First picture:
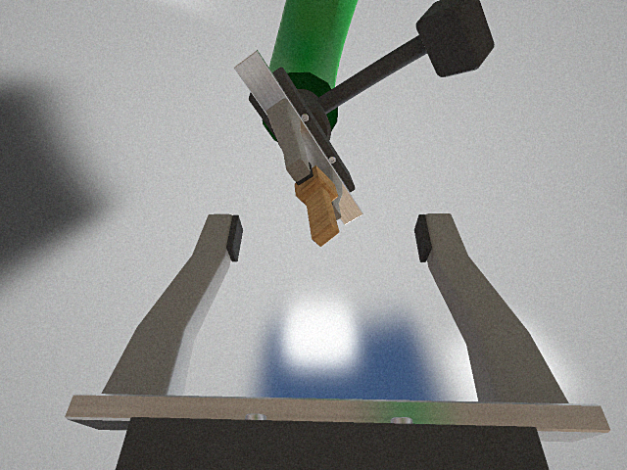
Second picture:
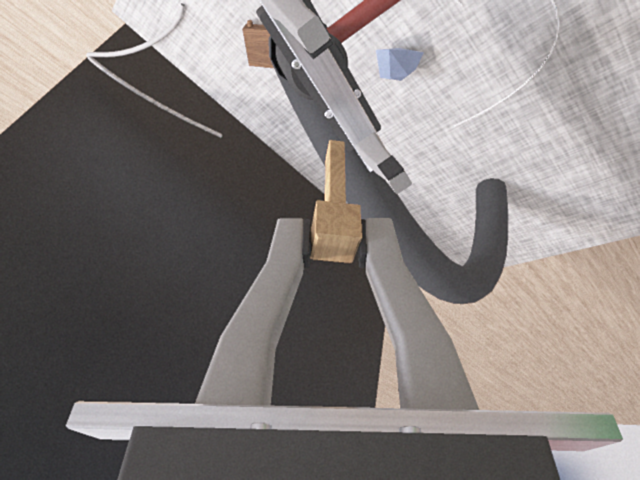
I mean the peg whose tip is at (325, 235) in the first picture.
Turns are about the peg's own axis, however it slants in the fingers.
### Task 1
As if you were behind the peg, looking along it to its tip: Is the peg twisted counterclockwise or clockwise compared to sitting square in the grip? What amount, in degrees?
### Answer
clockwise, 9.8°
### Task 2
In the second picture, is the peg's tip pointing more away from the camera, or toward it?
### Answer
away
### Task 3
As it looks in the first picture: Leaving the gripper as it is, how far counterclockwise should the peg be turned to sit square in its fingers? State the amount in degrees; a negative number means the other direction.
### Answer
-9.8
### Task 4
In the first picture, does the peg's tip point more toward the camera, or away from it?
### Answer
toward
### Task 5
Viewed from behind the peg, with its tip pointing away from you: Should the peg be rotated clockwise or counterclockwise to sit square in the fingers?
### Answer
counterclockwise
